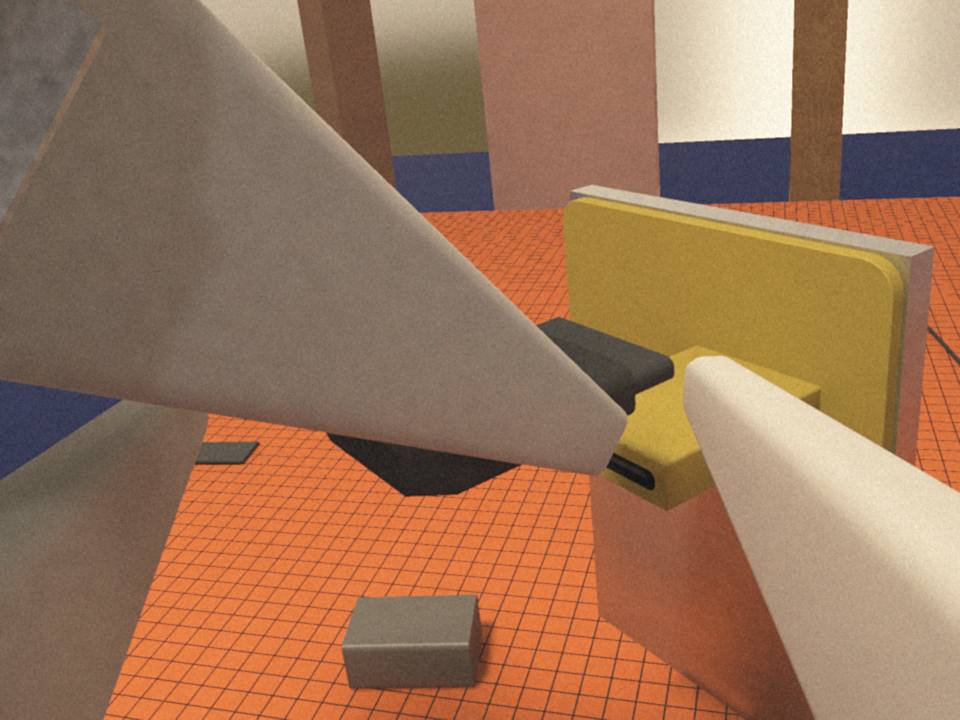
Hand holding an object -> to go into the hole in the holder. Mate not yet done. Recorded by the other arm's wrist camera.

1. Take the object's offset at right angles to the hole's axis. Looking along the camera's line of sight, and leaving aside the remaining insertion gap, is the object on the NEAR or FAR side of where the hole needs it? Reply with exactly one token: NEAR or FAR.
NEAR

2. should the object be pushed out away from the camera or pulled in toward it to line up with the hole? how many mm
pushed out away from the camera, 38 mm

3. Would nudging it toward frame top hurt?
Yes
